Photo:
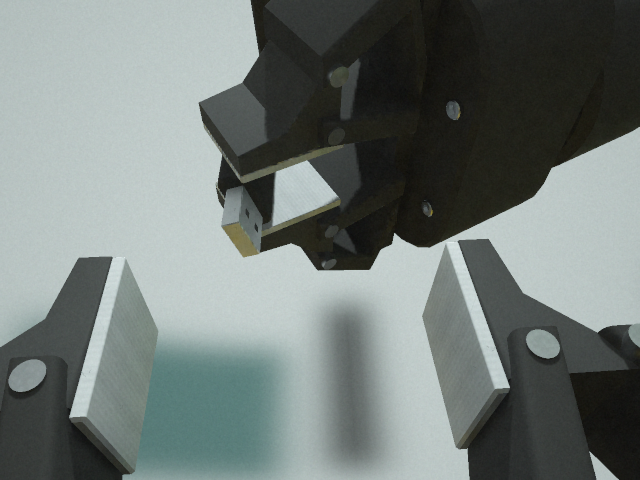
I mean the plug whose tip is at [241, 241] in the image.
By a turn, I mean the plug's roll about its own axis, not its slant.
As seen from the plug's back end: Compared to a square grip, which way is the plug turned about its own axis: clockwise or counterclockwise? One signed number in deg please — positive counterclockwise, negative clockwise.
-18
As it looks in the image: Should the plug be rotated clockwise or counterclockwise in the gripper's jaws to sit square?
clockwise
